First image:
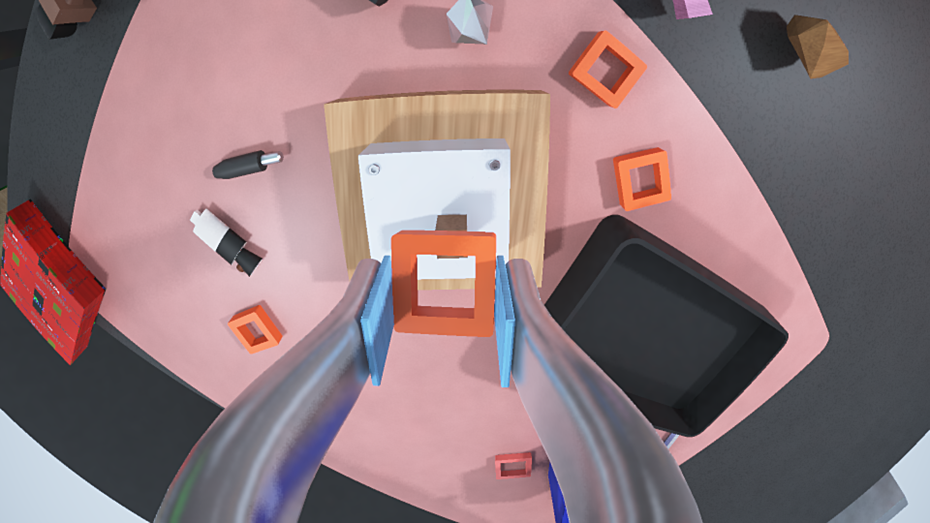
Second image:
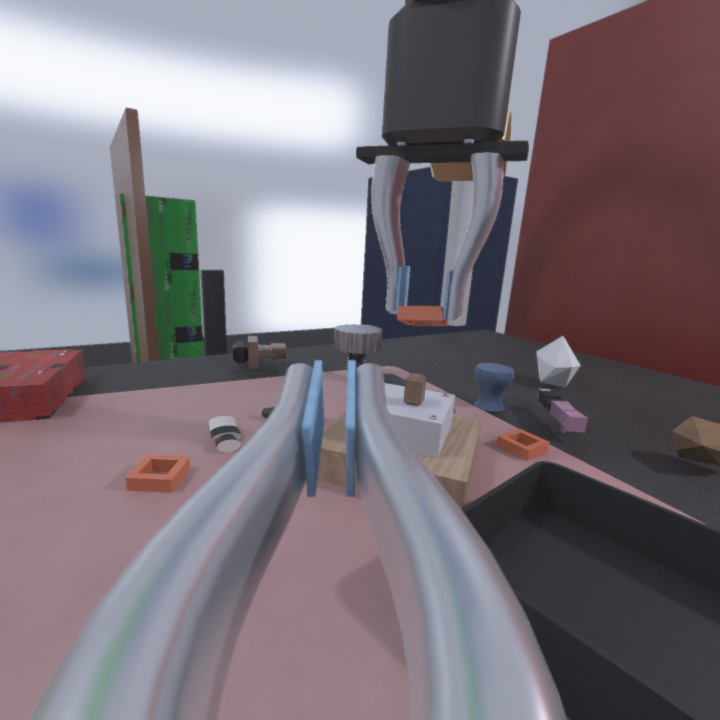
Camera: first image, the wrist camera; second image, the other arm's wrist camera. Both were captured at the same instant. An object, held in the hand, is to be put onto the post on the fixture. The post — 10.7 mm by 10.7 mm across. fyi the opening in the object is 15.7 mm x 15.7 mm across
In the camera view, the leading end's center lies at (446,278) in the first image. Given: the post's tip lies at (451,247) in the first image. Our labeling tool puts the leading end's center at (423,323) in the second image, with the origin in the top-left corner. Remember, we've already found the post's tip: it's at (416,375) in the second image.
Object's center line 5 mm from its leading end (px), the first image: (444,283)
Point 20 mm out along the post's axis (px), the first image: (449,276)
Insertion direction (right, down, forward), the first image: [0.00, -0.47, 0.88]
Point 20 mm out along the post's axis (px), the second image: (419,343)
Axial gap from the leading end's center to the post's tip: 31.0 mm
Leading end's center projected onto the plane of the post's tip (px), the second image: (418,372)
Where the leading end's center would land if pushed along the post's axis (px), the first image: (450,231)
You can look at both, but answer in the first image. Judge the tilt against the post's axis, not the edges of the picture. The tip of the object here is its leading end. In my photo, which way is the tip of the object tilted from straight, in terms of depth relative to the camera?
Away from the camera
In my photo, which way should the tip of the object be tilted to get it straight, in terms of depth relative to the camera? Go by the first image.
Toward the camera
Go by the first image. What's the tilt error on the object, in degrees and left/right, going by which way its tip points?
6° right
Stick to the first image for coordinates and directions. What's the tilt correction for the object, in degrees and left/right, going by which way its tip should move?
6° left
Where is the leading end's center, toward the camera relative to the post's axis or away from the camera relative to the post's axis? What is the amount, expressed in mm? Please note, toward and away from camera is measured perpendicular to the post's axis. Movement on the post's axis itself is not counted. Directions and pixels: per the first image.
5.8 mm toward
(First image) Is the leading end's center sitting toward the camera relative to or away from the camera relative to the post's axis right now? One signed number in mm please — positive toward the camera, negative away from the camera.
5.8
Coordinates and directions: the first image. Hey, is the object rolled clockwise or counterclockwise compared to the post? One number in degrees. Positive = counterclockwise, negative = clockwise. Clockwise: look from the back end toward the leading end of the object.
-2
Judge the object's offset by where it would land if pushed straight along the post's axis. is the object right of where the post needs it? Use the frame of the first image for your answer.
no
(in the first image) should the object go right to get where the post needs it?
yes
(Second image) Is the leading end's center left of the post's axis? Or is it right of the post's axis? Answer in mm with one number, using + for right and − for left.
1.1
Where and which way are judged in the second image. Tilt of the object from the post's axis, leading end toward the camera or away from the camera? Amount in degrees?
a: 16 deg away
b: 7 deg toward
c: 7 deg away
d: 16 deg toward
d
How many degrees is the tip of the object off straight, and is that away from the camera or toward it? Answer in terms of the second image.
16°, toward the camera
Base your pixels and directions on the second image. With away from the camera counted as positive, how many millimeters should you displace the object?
-5.7 mm
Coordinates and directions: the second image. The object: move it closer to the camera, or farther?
Closer
